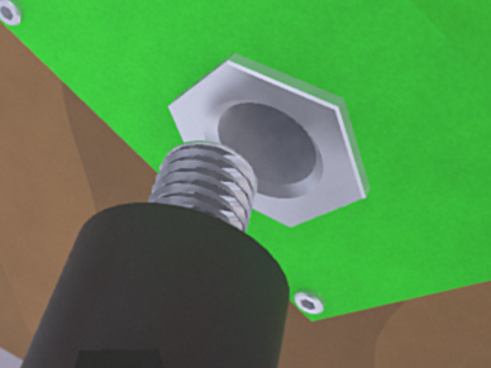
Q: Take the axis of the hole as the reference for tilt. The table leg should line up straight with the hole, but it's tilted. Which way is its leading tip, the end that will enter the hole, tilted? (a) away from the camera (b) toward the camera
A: a
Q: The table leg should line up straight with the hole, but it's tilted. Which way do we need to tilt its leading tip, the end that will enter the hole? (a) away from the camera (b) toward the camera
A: b
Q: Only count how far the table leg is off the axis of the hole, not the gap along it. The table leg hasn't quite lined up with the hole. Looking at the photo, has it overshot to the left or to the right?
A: It has overshot to the left.
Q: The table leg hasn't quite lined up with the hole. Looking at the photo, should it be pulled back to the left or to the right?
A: It should be pulled back to the right.
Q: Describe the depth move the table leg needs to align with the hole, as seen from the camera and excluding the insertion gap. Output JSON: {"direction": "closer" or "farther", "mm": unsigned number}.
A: {"direction": "closer", "mm": 4.4}
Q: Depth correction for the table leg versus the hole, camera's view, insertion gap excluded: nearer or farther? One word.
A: nearer
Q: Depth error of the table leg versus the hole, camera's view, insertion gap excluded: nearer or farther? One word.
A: farther
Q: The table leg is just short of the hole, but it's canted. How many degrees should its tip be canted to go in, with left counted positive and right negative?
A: -13°
